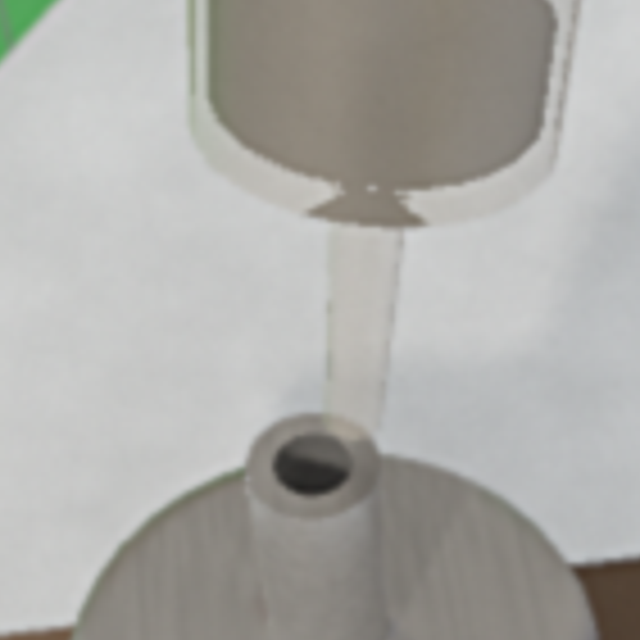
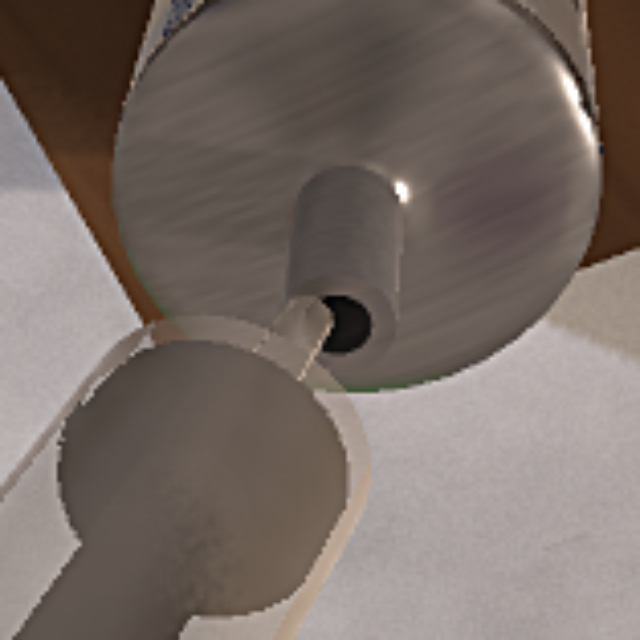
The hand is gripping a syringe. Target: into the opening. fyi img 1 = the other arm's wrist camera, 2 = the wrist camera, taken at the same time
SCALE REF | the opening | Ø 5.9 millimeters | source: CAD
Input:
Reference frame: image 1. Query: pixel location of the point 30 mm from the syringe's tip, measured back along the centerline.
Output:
(382, 24)
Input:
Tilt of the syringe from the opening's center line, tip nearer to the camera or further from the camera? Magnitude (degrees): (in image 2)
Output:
Further, 1°
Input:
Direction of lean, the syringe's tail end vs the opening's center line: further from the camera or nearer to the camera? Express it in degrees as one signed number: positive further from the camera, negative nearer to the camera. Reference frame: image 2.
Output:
-1
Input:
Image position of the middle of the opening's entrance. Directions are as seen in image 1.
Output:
(312, 464)
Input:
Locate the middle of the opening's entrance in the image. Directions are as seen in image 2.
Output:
(337, 325)
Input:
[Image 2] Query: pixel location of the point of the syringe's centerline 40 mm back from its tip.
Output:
(148, 561)
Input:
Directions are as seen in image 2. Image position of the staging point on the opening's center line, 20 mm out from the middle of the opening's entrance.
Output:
(325, 448)
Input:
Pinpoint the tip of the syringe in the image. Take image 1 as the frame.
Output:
(352, 421)
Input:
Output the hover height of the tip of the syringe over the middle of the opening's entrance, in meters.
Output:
0.0032 m
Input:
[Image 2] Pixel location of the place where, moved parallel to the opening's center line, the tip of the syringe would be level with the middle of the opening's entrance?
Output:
(311, 299)
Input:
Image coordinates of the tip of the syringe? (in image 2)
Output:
(309, 317)
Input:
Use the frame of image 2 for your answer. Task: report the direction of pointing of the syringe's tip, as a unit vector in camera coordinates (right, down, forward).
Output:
[0.45, -0.49, 0.74]
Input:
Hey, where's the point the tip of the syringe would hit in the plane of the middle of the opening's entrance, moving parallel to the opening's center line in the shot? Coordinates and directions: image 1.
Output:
(355, 450)
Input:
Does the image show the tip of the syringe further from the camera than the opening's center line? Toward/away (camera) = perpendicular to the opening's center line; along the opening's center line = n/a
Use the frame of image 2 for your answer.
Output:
No
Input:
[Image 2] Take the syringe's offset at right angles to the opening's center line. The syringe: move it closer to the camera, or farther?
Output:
Farther
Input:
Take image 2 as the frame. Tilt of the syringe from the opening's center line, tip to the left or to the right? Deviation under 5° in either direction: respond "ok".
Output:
Right
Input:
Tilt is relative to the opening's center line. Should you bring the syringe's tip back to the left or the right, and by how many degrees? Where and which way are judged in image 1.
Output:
The right, 7°
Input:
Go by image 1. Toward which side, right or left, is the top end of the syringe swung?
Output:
right
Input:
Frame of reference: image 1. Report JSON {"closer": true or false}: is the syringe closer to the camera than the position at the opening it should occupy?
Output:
{"closer": false}
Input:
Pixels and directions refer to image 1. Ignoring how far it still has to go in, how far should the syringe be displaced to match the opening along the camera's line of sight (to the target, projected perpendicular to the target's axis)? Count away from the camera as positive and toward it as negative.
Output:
-1.1 mm
